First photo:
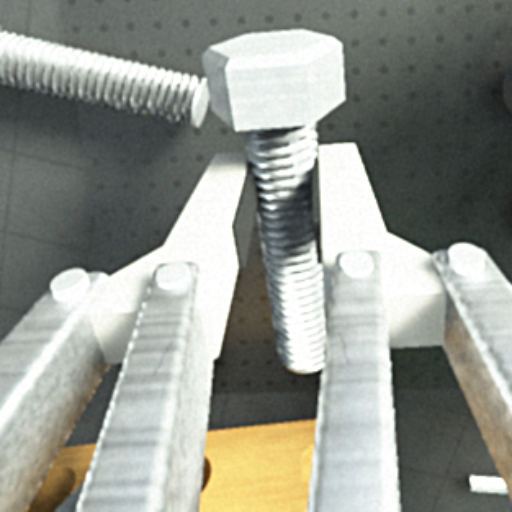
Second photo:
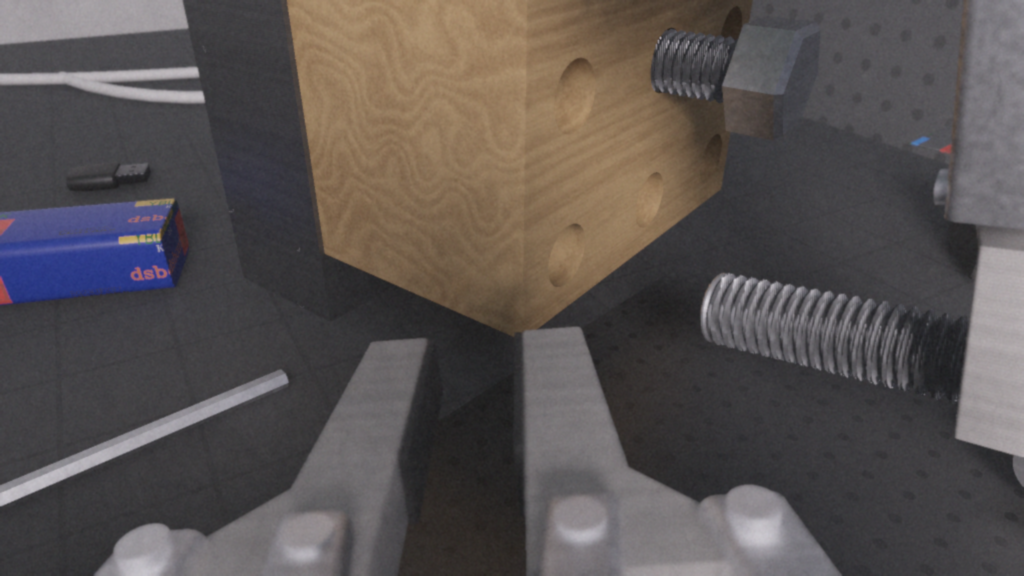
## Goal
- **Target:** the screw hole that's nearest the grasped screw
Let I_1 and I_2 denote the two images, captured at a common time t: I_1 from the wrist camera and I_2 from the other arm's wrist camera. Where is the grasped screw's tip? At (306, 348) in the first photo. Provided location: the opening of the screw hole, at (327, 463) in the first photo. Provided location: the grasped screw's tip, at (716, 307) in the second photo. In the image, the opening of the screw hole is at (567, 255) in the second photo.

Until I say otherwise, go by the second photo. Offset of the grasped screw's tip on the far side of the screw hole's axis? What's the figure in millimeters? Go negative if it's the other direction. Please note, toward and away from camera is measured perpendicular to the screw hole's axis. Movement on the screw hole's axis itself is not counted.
-0.1

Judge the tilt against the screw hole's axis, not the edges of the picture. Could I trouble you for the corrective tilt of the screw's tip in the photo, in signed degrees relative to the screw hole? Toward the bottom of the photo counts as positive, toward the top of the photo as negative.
-7°

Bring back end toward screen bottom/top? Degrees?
Toward screen bottom, 7°

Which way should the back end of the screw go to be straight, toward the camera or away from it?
Away from the camera, by 9°.

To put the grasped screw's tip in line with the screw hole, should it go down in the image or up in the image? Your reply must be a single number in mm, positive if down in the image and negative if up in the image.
0.0
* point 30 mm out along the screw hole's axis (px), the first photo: (311, 376)
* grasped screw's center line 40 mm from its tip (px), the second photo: (921, 351)
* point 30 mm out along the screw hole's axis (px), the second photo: (678, 294)
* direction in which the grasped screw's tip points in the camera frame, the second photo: [-0.73, -0.18, 0.66]
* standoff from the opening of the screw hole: 39.0 mm
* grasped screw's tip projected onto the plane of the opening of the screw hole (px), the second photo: (567, 255)
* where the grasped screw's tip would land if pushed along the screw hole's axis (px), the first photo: (327, 464)

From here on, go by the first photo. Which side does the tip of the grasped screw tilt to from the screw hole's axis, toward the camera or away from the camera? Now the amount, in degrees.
away, 11°

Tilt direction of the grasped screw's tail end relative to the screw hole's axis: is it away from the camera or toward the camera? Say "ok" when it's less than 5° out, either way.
toward
